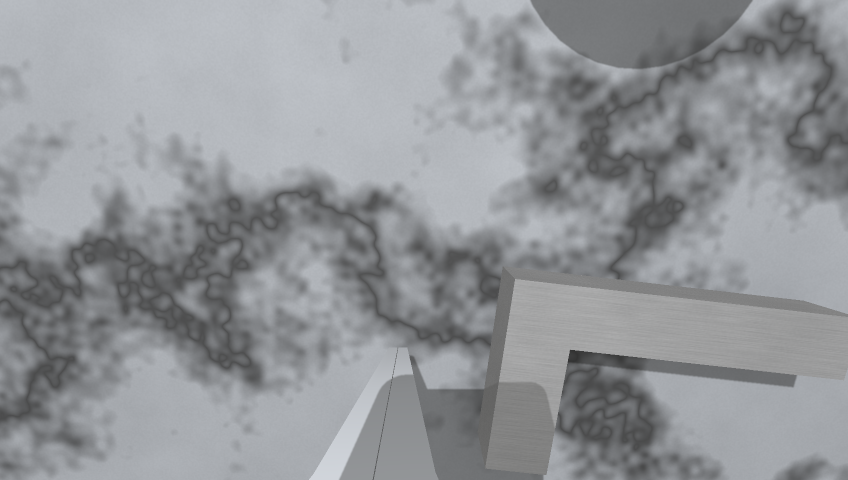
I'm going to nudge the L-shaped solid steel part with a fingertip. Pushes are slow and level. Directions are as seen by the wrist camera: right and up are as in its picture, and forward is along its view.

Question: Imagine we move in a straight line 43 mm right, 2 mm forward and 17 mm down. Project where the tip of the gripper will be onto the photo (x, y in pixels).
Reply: [525, 404]

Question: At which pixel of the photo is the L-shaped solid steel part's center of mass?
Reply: [620, 342]

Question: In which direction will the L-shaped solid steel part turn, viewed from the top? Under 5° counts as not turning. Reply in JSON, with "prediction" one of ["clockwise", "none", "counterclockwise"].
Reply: {"prediction": "counterclockwise"}
